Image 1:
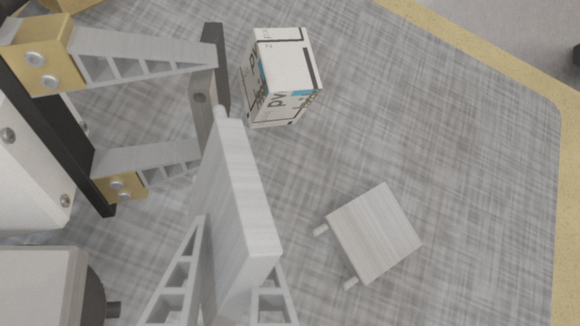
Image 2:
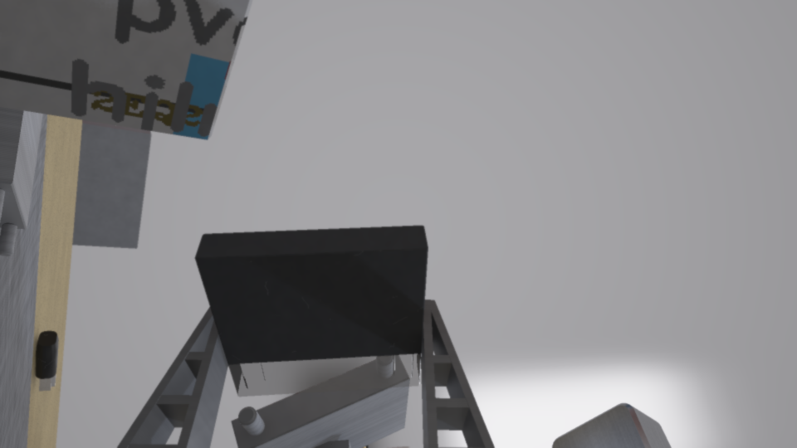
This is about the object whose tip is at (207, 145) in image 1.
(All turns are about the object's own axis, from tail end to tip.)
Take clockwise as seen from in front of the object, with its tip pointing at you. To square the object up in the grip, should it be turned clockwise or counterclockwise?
clockwise
